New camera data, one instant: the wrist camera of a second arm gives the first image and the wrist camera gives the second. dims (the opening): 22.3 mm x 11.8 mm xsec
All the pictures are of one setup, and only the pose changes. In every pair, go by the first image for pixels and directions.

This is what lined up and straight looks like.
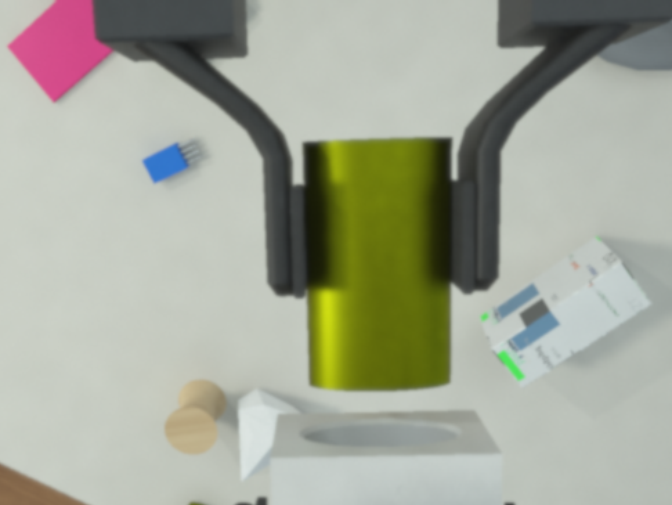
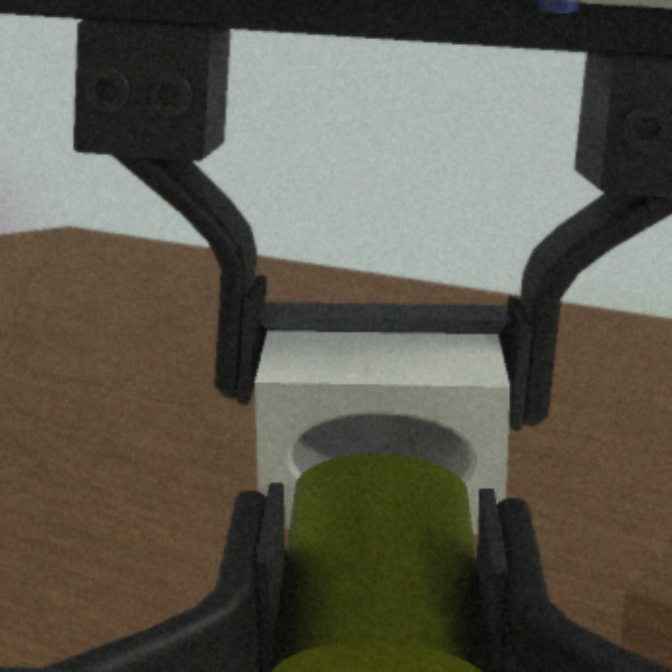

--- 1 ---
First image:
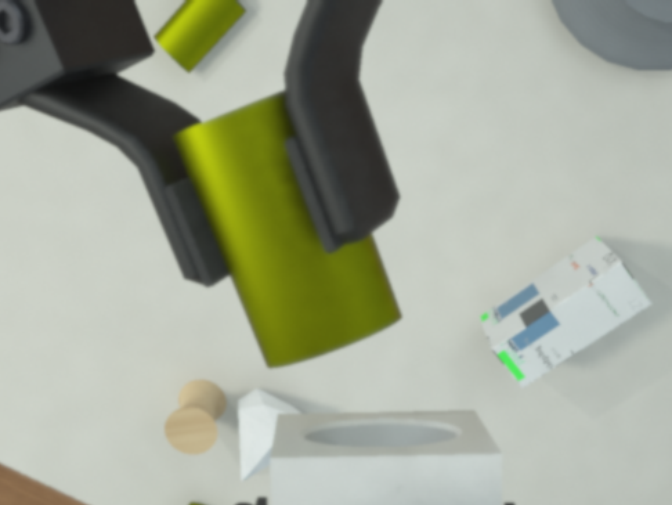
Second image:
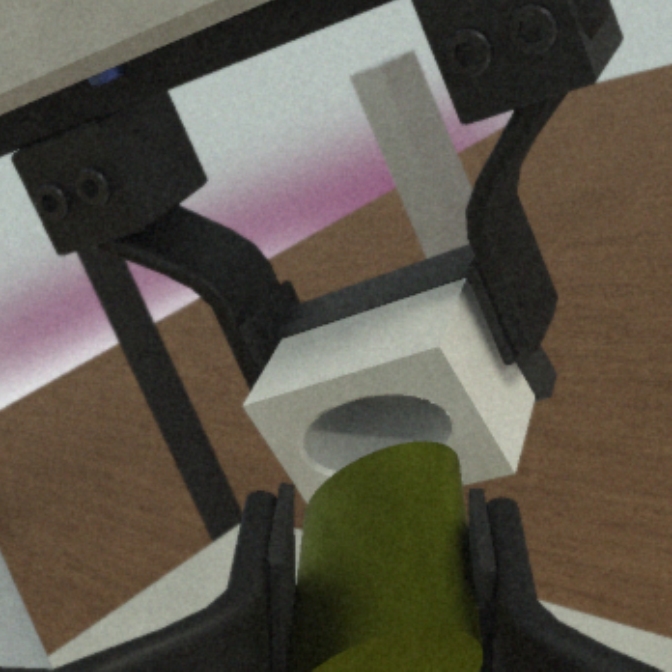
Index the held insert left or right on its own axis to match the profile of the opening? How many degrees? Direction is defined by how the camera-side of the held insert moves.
left, 1.9°

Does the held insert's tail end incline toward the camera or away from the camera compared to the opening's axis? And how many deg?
toward, 4.2°
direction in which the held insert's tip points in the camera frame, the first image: [0.36, 0.91, 0.22]

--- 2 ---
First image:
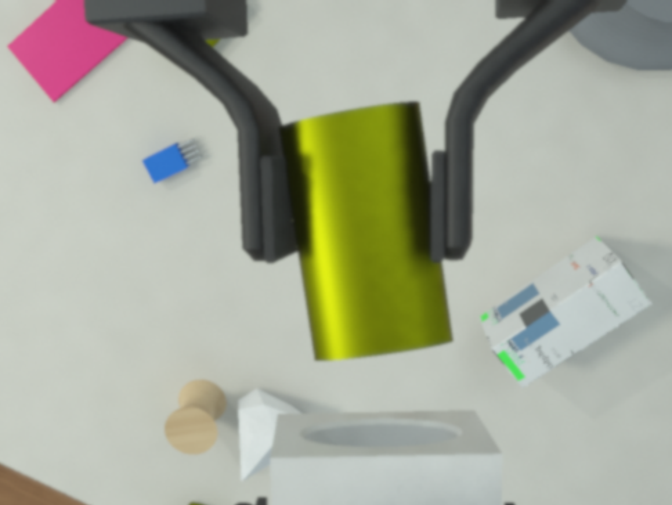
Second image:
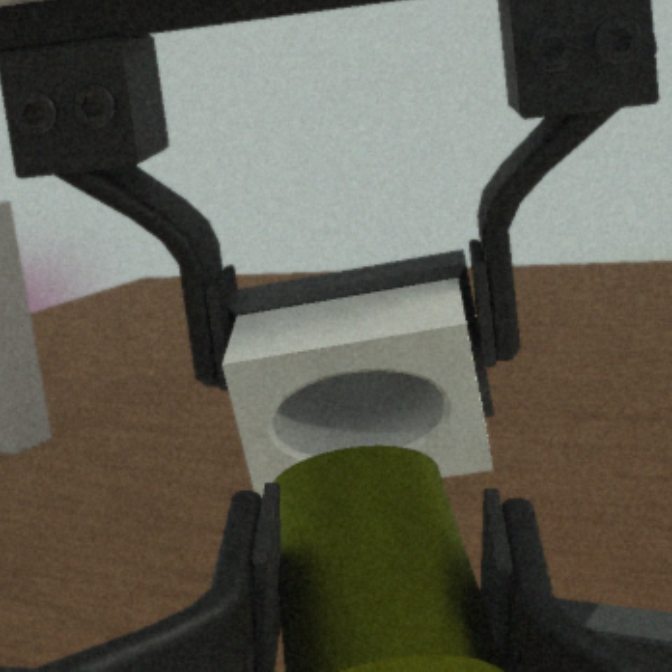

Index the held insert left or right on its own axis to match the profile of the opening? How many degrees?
right, 5.2°

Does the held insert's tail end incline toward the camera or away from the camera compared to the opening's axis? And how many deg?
away, 5.4°
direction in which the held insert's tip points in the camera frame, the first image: [0.15, 0.98, 0.09]
